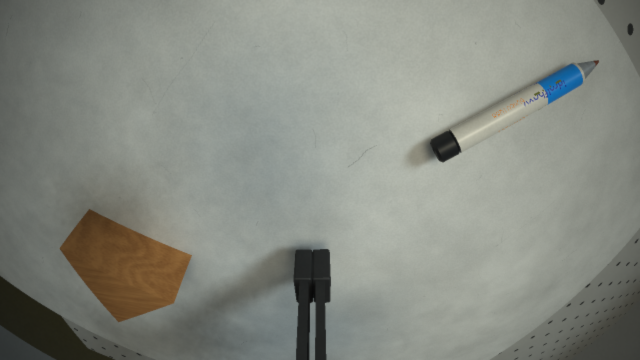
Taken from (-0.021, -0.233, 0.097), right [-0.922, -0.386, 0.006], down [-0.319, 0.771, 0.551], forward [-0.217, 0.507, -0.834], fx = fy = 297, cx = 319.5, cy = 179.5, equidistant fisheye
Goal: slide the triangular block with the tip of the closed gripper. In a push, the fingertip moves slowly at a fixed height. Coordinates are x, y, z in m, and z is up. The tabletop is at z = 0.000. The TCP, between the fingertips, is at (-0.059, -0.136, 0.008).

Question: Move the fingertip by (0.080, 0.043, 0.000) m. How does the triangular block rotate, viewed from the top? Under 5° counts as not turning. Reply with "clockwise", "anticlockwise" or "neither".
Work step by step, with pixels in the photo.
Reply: The push goes from (313, 262) to (144, 264).
In the photo, it goes mostly left.
The center of mass is at (125, 272). Projected to the push's height, it's at (130, 263).
The push's line passes through the center of mass.
Pushing left, through the center of mass, slides it with almost no turn.
Answer: neither

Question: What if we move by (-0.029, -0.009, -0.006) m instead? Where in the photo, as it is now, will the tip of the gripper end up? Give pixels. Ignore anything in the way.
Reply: (376, 256)

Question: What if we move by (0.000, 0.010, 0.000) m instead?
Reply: (305, 274)
